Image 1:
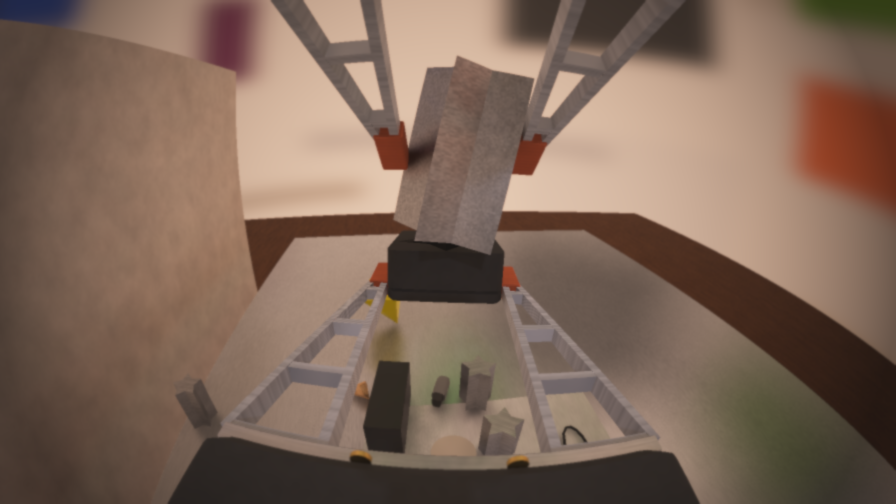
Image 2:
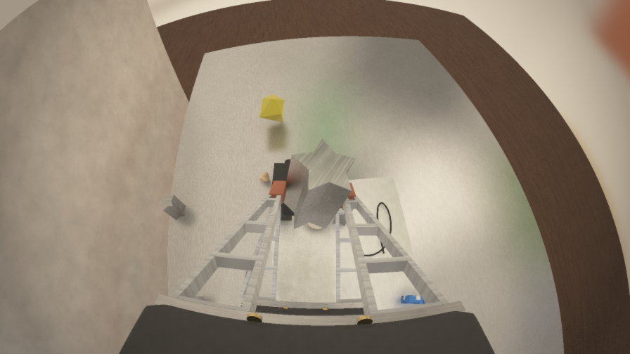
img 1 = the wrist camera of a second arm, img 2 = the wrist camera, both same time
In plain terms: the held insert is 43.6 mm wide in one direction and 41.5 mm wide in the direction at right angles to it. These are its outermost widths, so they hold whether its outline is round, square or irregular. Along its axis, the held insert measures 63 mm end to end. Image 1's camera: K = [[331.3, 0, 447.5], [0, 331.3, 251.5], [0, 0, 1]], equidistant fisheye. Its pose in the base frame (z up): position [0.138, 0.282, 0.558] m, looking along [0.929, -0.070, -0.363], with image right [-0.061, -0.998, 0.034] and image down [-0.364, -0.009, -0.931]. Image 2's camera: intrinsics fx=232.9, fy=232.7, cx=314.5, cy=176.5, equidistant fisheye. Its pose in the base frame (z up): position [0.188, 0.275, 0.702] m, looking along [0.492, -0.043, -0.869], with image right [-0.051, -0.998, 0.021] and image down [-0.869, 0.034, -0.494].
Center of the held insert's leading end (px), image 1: (447, 234)
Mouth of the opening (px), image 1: (446, 240)
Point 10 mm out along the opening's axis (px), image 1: (446, 220)
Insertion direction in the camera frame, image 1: [-0.03, 0.97, 0.22]
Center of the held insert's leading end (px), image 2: (307, 208)
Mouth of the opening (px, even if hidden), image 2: (308, 180)
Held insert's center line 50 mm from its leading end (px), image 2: (321, 176)
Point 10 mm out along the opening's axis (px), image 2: (308, 173)
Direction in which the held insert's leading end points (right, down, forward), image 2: [-0.21, 0.55, 0.81]
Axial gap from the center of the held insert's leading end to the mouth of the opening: 9.6 mm
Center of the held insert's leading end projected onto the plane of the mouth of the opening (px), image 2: (308, 214)
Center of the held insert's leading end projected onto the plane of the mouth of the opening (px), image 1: (446, 257)
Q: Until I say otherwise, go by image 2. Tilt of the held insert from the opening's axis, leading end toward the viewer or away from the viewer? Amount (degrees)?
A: Away, 4°
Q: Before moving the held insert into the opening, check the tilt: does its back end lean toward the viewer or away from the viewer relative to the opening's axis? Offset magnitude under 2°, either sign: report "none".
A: Toward
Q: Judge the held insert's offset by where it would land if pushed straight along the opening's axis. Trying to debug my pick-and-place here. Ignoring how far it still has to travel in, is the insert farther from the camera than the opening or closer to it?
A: Closer
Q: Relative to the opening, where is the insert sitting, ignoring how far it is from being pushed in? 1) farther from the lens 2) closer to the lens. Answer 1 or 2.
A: 2
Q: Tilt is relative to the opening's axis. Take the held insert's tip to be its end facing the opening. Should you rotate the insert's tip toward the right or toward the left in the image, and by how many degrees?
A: Toward the right, 11°
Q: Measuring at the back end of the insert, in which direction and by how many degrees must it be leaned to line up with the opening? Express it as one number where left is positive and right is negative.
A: +11°
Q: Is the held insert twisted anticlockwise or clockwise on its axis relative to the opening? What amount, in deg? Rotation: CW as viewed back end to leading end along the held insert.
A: Clockwise, 29°
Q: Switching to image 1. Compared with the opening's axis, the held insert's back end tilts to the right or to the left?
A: Right
